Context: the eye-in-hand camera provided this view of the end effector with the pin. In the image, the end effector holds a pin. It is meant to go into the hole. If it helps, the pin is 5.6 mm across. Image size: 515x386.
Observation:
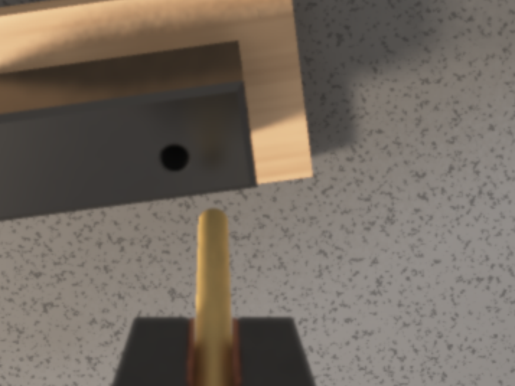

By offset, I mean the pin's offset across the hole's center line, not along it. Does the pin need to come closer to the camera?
Yes.
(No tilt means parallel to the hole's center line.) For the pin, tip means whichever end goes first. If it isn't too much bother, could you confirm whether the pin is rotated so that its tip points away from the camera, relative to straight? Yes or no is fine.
No
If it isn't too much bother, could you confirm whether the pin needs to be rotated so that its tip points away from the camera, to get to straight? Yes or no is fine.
Yes
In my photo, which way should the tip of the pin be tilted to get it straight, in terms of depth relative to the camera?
Away from the camera
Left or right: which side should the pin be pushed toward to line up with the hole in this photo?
left
